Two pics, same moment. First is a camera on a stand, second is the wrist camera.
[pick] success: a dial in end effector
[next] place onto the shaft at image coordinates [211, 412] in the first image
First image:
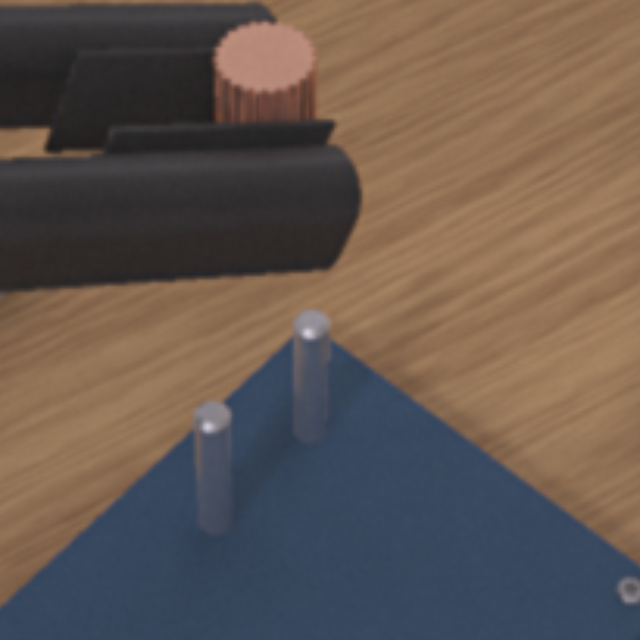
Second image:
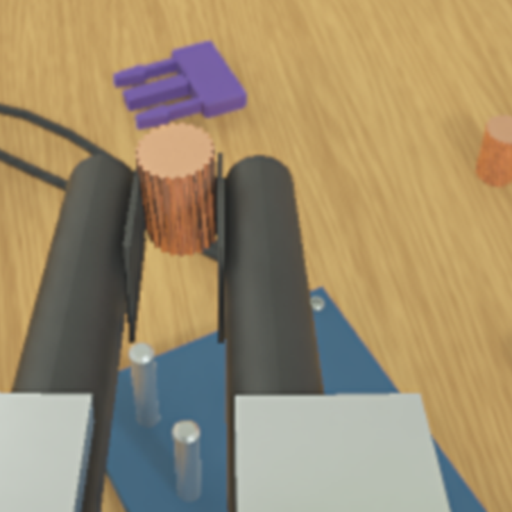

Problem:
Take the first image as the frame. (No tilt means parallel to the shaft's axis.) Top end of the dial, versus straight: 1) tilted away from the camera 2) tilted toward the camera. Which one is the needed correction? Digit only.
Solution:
2
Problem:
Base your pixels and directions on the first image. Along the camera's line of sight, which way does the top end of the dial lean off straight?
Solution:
Away from the camera
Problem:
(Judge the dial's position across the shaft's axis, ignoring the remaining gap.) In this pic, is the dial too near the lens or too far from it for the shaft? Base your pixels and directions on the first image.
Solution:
Too far
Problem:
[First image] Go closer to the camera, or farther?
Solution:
Closer.
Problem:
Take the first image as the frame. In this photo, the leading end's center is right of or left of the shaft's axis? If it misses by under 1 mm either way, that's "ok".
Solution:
Right
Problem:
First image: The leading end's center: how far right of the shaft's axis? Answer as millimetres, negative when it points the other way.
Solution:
10
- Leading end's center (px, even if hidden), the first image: [268, 160]
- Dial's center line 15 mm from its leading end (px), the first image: [266, 88]
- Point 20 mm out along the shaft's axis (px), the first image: [209, 340]
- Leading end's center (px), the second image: [183, 228]
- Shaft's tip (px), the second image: [186, 429]
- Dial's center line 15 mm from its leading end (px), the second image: [177, 174]
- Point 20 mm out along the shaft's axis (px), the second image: [184, 384]
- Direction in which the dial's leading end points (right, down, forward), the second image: [0.05, 0.70, 0.71]
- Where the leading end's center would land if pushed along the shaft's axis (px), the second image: [189, 393]
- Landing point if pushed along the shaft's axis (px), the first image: [269, 398]
